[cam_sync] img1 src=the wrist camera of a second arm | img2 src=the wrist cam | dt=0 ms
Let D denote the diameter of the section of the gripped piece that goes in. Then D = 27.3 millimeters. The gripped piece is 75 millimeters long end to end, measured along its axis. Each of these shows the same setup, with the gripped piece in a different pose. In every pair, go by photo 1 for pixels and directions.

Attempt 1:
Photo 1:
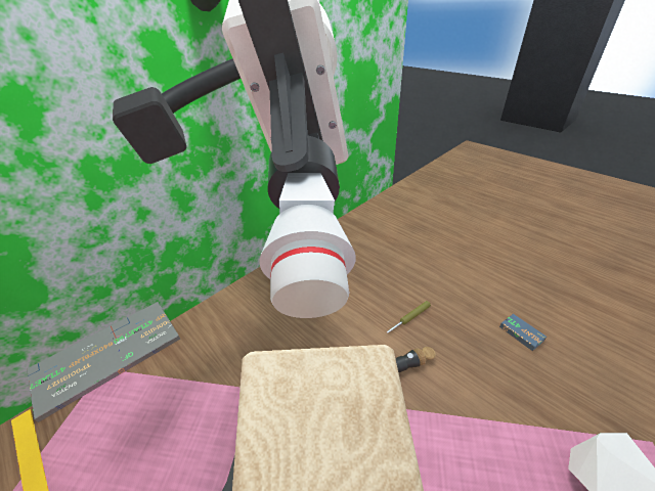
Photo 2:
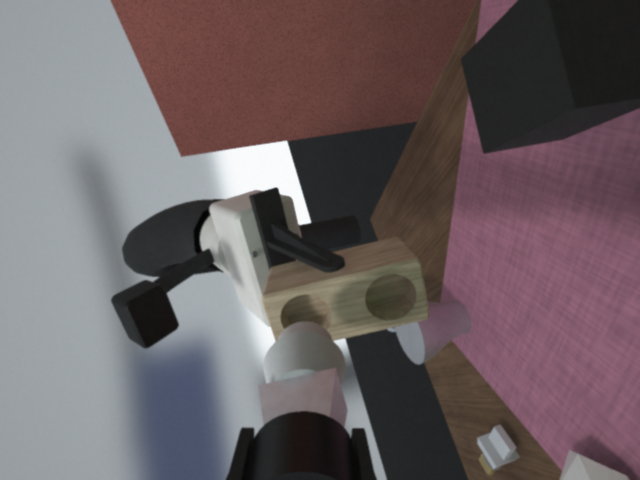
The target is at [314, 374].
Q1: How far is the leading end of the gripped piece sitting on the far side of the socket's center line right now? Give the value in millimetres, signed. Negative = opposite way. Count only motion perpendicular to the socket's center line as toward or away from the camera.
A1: -0.1
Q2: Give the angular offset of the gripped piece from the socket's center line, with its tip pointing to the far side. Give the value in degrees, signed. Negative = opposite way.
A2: 0
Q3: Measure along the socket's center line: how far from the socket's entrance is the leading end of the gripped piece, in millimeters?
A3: 24.9 mm

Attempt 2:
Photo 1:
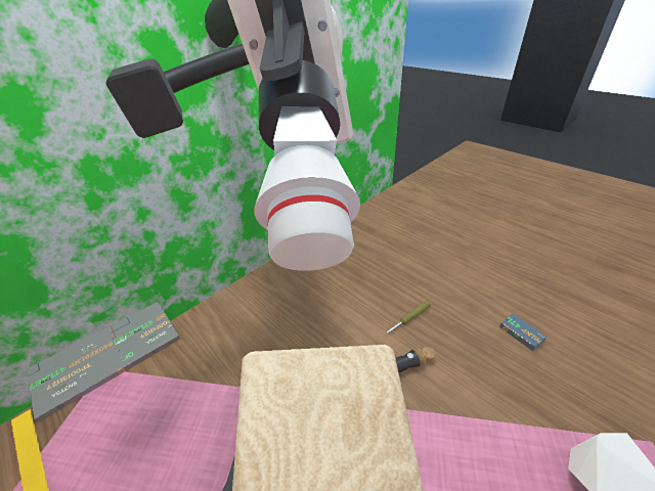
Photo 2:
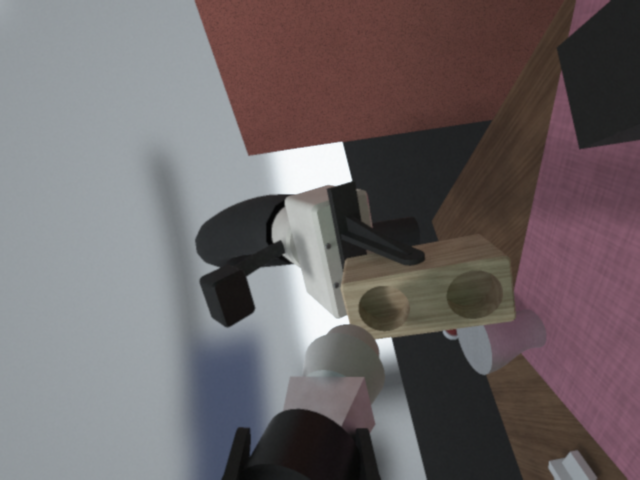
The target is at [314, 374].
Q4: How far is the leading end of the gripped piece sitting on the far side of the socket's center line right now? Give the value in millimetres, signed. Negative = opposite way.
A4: -17.1
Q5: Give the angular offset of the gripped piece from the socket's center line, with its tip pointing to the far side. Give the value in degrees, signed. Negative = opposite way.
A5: 10
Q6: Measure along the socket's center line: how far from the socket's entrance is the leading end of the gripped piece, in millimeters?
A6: 32.2 mm

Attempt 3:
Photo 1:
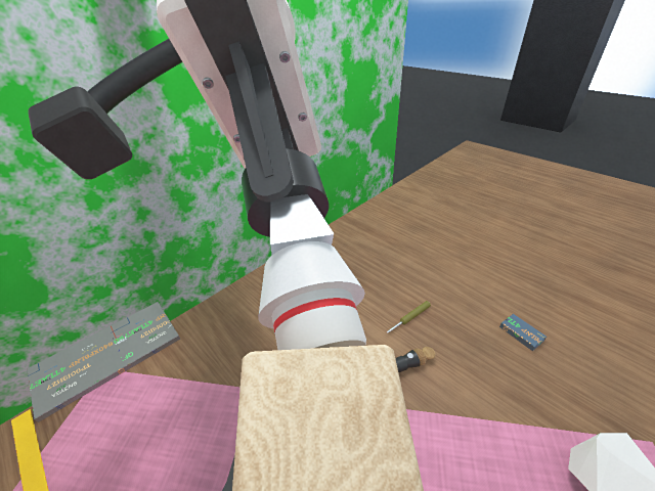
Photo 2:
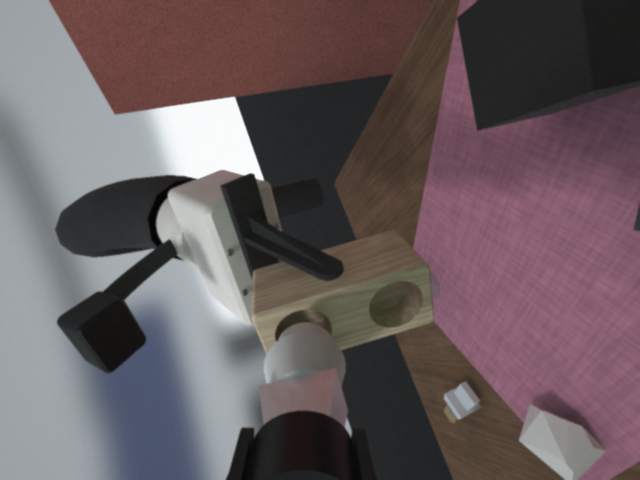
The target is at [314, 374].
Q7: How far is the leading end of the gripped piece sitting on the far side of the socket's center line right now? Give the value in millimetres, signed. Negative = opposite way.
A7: -0.5
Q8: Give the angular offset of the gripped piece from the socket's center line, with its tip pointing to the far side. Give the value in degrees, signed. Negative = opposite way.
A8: 7
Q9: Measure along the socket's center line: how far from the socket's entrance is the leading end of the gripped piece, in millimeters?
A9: 5.1 mm

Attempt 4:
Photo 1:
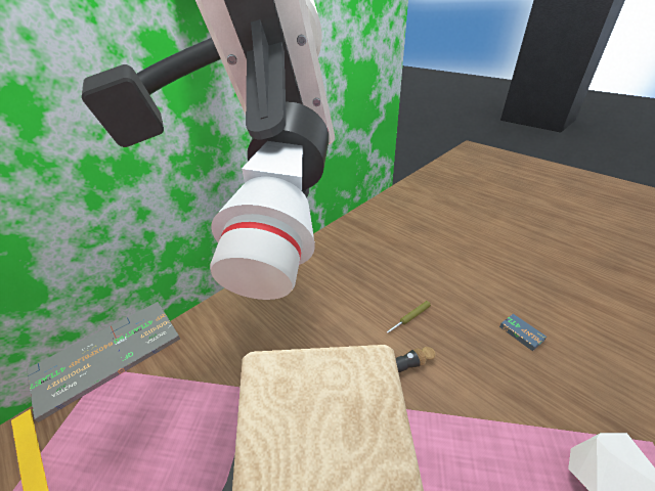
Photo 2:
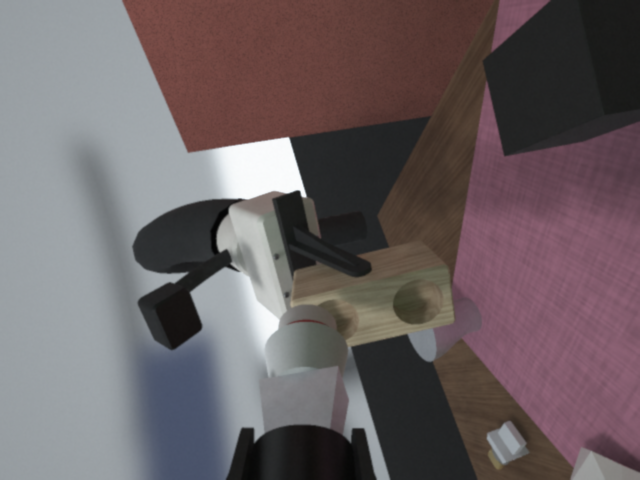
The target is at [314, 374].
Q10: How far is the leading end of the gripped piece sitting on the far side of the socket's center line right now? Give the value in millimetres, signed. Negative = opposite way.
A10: -9.9
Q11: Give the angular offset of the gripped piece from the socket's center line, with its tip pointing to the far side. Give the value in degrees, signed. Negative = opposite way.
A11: 4
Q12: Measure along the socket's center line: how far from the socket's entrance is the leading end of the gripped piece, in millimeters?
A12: 27.0 mm

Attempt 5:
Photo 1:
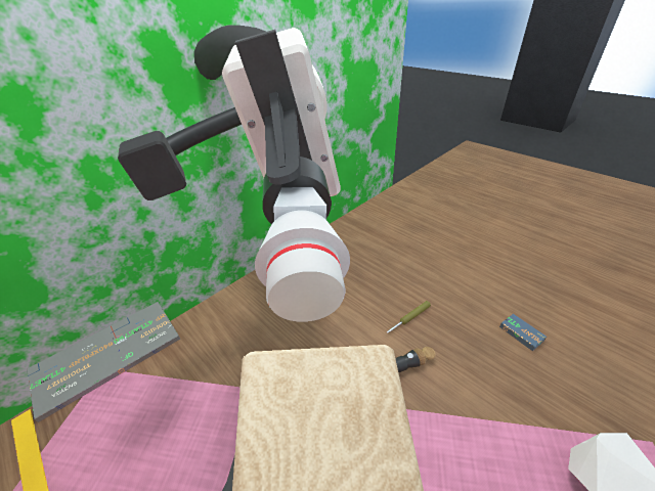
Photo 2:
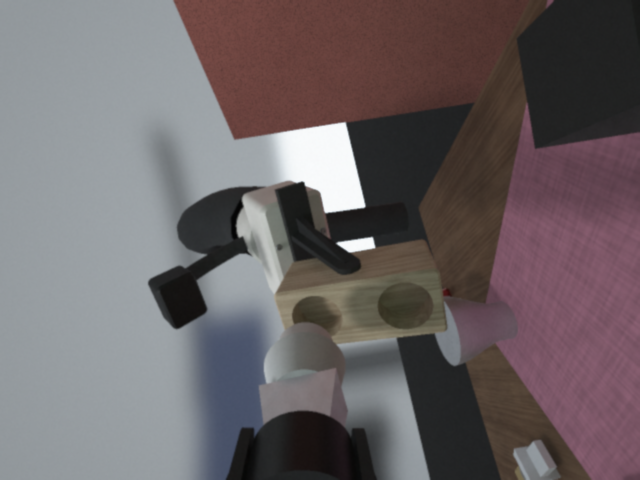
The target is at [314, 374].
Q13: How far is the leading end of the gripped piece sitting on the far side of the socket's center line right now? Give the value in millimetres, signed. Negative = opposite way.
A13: -1.5
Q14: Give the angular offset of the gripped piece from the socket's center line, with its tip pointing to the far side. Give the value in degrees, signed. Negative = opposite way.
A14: -10
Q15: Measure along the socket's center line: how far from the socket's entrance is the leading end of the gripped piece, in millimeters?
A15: 25.1 mm

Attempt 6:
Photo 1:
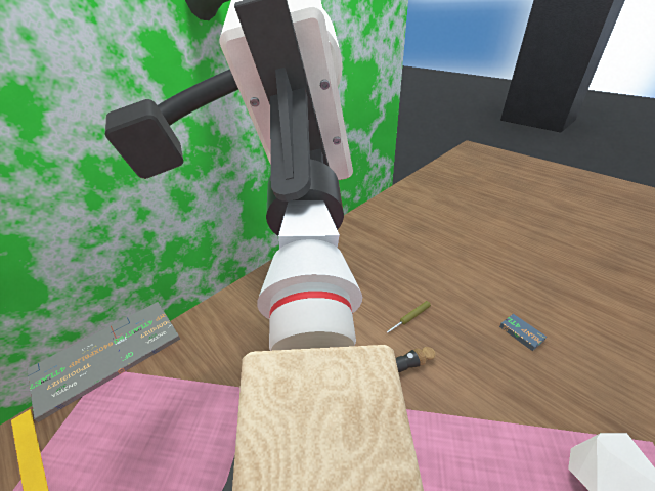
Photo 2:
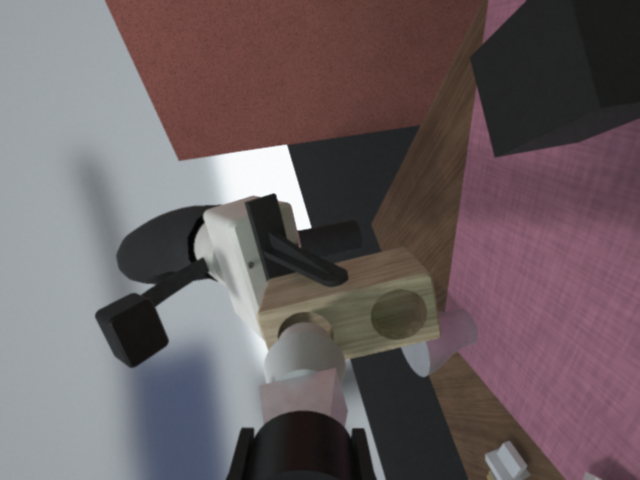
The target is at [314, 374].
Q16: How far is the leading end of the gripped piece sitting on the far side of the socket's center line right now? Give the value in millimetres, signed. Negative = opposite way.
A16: 0.0
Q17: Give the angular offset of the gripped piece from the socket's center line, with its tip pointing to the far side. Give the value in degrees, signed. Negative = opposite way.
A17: 0
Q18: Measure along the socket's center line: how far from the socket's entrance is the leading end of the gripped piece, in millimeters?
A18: 7.7 mm
